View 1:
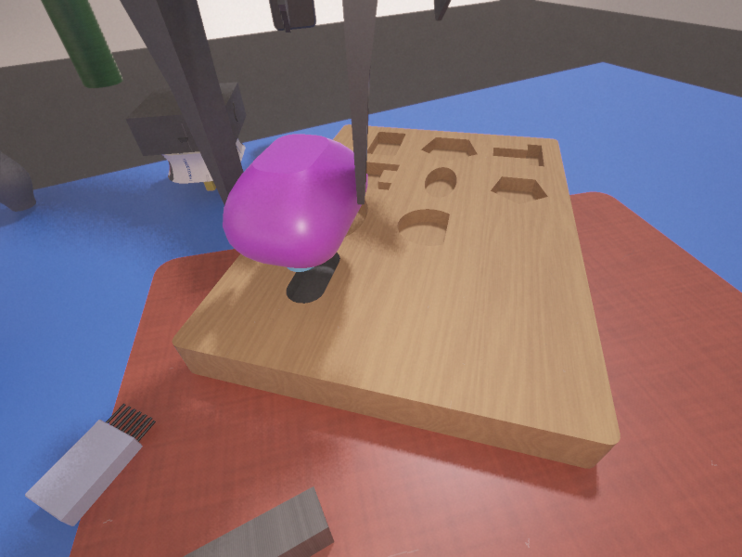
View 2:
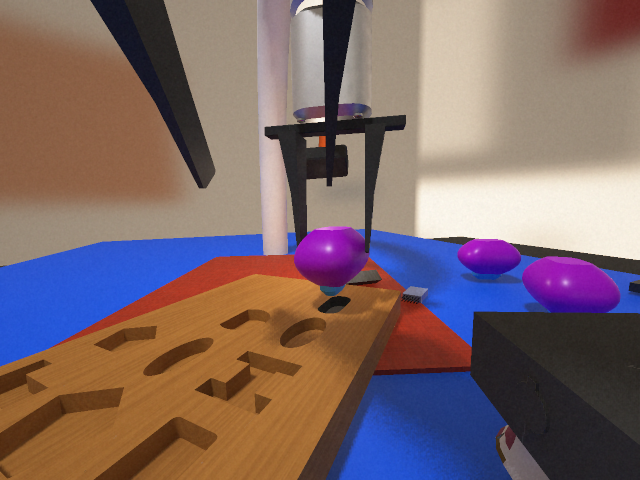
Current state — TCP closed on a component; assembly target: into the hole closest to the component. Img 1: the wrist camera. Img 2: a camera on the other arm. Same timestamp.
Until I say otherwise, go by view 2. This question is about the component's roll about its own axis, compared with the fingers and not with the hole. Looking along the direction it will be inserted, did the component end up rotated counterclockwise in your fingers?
No
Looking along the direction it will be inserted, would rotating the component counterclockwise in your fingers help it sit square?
Yes
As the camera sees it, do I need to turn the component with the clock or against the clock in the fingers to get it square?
against
